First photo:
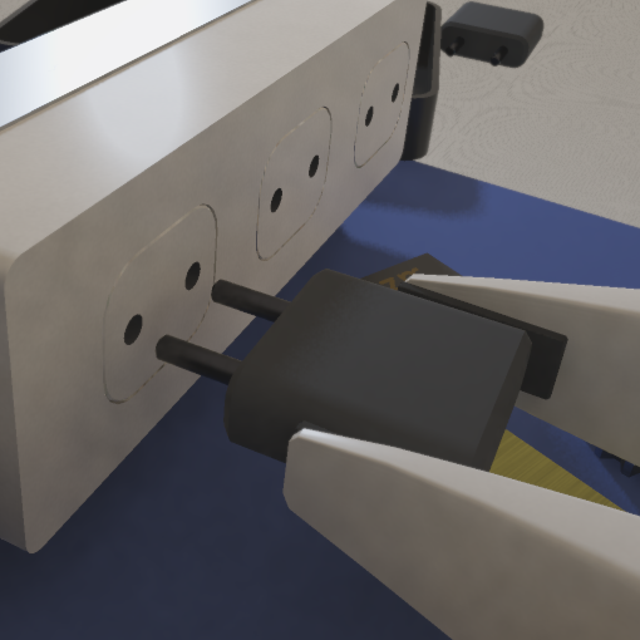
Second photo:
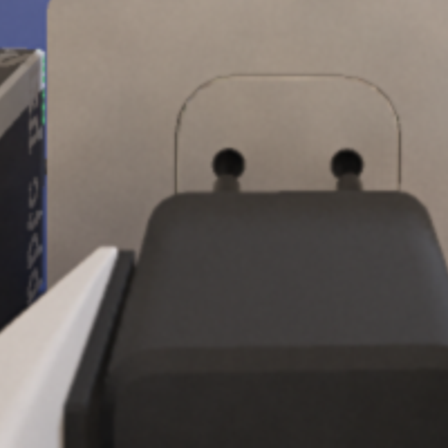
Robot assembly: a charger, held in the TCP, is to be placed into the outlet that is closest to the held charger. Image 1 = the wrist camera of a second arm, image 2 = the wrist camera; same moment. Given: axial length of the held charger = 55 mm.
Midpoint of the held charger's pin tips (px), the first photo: (189, 316)
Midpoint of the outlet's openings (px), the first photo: (164, 301)
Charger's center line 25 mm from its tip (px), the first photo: (322, 363)
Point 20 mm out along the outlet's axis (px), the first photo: (266, 339)
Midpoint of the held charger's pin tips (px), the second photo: (288, 186)
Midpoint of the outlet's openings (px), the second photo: (287, 164)
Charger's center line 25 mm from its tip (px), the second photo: (291, 270)
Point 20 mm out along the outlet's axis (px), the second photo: (286, 224)
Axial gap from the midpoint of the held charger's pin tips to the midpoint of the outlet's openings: 5.0 mm
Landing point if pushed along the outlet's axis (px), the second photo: (288, 172)
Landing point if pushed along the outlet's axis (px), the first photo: (164, 307)
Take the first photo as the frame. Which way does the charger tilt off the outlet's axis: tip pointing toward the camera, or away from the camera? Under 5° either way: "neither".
neither
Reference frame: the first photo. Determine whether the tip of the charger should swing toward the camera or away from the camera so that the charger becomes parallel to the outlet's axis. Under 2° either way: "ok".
ok
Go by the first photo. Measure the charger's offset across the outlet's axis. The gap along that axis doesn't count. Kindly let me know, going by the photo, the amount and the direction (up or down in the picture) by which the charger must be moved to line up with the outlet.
Up, 0.9 mm
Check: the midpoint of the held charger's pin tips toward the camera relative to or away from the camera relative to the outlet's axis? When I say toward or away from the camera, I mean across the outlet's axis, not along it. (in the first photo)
Away
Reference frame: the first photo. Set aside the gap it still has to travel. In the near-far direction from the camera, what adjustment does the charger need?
Move it nearer the camera.
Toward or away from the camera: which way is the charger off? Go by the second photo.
Away from the camera
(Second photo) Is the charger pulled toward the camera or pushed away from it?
pushed
